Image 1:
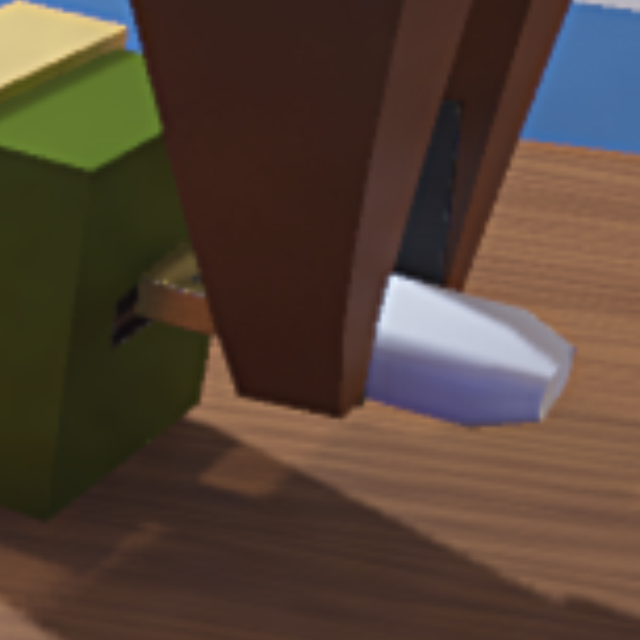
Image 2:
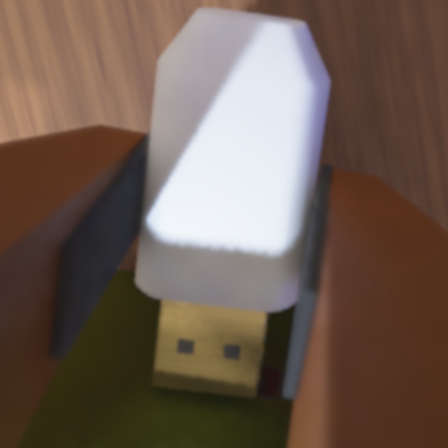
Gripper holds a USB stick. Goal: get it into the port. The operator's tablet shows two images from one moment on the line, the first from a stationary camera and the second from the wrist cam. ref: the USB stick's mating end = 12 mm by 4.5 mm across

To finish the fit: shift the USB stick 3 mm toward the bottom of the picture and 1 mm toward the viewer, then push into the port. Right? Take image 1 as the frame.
No. Swing the USB stick's rear end 3° toward the viewer, pivoting on its leading end. Turn it 2° clockwise, as seen from its rear end. Then make that move, and slide it straight in.
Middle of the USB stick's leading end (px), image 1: (157, 277)
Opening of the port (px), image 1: (141, 305)
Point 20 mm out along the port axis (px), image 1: (310, 356)
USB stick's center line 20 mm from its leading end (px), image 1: (331, 323)
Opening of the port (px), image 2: (227, 374)
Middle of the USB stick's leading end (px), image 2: (207, 382)
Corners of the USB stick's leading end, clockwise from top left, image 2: (161, 365), (259, 376), (255, 399), (151, 387)
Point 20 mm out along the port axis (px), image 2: (256, 223)
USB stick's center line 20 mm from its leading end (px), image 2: (226, 224)
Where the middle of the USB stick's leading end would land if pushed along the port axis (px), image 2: (206, 385)
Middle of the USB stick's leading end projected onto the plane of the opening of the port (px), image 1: (153, 275)
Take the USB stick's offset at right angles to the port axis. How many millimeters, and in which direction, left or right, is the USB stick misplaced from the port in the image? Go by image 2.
2 mm, left
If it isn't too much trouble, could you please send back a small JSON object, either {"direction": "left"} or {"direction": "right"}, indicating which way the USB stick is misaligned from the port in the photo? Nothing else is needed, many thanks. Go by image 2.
{"direction": "left"}
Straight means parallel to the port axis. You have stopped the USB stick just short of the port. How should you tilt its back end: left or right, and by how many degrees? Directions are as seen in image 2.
Right, 3°
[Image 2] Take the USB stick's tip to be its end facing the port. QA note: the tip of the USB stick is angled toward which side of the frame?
Right
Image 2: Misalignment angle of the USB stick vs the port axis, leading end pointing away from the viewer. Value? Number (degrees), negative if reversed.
0
